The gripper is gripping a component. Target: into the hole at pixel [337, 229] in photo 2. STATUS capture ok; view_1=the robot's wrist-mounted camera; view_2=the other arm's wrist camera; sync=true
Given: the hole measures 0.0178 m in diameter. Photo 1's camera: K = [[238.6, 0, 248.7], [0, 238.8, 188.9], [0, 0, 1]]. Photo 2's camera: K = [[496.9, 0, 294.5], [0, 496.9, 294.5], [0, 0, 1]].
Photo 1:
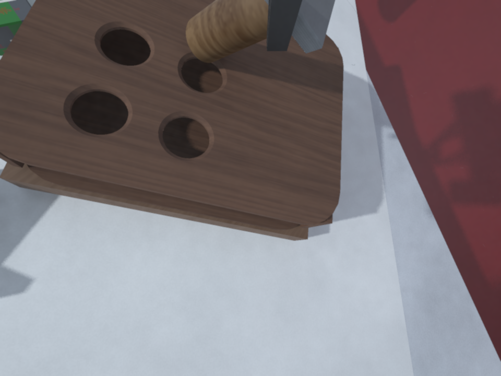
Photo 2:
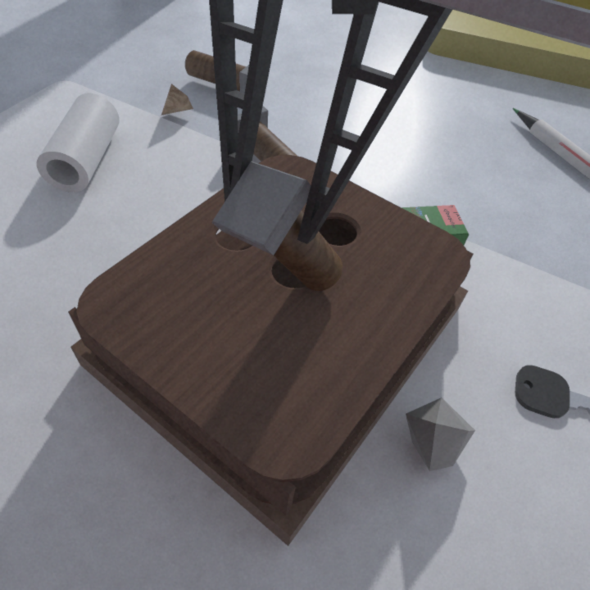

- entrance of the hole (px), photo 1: [125, 43]
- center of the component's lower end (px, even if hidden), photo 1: [201, 41]
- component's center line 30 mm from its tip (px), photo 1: [251, 12]
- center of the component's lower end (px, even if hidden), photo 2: [323, 272]
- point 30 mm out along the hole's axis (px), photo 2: [347, 172]
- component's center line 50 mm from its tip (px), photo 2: [262, 206]
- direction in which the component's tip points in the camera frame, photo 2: [0.42, 0.37, 0.83]
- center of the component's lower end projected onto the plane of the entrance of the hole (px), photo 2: [322, 278]
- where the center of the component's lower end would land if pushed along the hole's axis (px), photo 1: [200, 48]
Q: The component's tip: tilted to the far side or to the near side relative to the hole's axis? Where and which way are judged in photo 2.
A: far side
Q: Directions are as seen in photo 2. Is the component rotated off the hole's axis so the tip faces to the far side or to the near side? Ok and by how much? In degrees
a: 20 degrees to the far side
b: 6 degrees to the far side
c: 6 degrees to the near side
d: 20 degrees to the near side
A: a
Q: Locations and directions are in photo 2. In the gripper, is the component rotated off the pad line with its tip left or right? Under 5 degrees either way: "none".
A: right
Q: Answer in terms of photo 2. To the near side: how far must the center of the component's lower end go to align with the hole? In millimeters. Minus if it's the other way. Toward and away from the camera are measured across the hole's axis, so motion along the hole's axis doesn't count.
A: -29.2
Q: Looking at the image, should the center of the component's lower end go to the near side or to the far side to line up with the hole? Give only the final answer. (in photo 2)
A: far side
